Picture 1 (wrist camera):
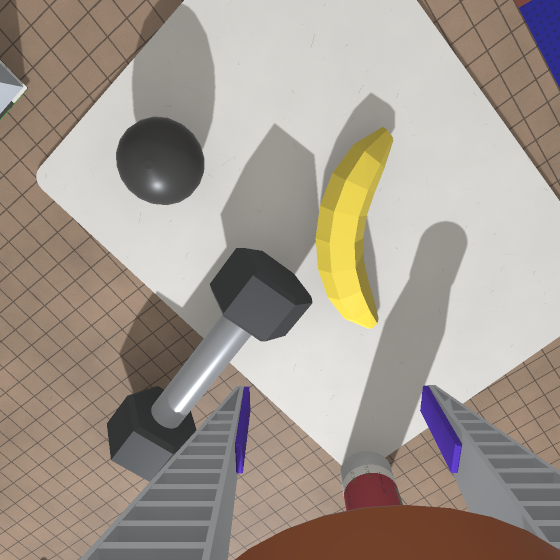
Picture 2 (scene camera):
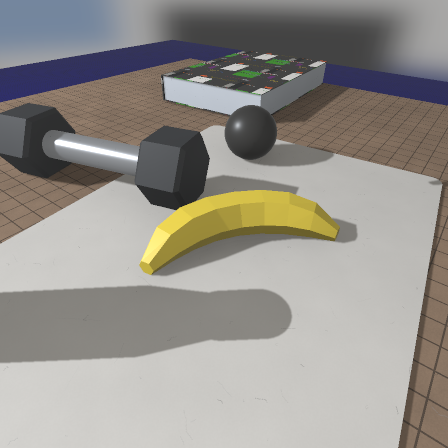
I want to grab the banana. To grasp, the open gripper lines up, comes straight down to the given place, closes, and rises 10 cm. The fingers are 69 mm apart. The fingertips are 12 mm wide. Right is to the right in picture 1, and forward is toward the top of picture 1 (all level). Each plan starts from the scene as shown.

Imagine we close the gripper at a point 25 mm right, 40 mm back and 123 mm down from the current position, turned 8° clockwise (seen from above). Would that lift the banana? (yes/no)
no

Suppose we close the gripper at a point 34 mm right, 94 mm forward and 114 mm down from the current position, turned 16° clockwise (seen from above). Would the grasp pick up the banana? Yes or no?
No

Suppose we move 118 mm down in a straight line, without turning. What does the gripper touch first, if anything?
The dumbbell
